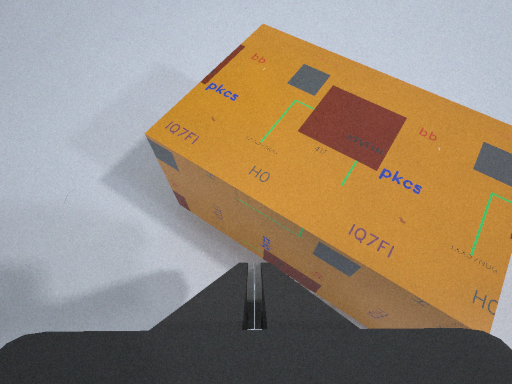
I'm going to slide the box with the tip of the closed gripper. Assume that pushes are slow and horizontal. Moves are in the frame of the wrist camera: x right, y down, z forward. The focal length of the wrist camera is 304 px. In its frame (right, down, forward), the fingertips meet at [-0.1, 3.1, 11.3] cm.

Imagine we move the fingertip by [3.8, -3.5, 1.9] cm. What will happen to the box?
It slides, and turns counterclockwise by about 10° (seen from above).

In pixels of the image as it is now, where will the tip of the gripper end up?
[341, 181]
